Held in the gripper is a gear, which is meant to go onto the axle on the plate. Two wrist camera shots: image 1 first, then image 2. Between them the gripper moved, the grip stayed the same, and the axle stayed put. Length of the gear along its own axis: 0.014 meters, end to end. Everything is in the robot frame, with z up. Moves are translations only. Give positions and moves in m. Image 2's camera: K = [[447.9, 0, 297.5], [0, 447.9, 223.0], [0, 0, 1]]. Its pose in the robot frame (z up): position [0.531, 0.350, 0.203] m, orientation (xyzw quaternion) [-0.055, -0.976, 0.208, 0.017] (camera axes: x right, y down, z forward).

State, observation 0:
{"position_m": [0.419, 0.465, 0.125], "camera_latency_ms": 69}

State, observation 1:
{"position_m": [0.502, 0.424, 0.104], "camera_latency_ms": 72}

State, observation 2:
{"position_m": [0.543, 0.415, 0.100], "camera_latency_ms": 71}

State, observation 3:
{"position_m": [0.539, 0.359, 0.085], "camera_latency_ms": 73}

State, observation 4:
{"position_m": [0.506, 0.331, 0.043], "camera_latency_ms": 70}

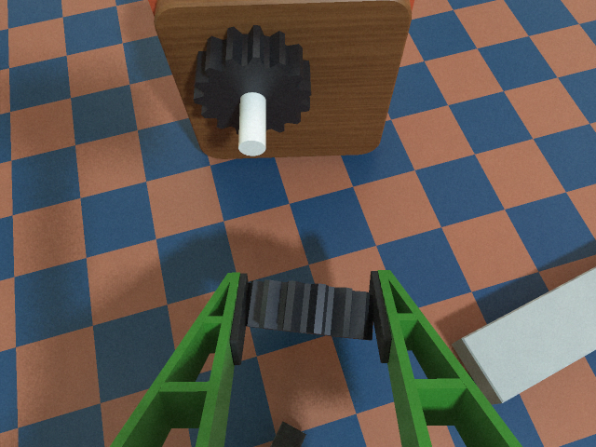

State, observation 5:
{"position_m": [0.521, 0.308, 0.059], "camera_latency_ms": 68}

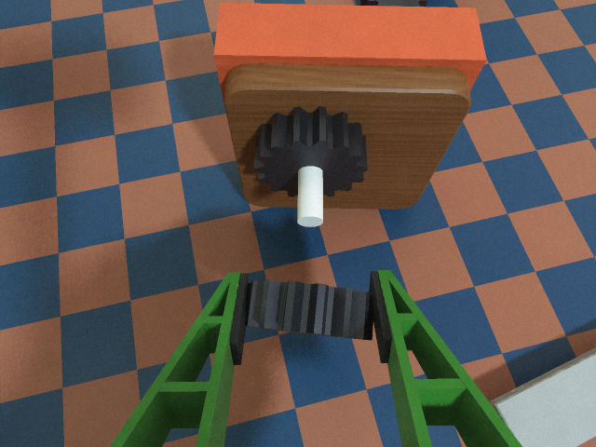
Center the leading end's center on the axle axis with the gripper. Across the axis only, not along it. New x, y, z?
[0.521, 0.308, 0.060]
